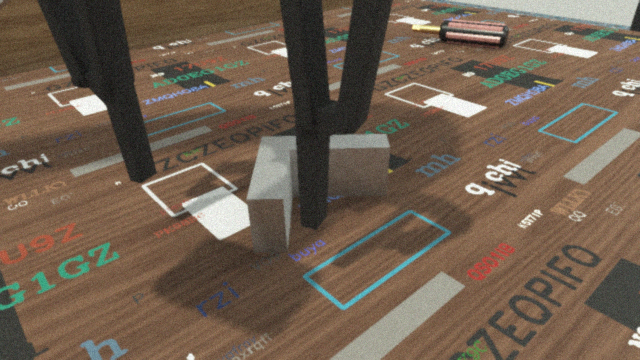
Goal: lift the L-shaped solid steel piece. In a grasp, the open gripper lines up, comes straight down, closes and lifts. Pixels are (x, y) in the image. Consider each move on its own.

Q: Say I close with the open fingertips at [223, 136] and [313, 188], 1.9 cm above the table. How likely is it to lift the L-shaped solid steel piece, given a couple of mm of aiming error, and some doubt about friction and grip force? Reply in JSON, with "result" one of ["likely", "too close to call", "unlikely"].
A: {"result": "likely"}

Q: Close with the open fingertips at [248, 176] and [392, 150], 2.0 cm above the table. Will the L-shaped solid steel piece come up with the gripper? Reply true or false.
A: true

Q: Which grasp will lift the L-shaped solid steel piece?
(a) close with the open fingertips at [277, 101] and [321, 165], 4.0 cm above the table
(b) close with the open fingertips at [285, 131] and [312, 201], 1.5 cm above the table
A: (b)

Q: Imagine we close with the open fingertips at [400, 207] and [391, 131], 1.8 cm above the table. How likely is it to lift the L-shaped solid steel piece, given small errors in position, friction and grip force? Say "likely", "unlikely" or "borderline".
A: borderline

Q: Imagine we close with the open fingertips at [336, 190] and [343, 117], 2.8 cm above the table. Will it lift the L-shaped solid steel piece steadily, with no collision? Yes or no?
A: Yes
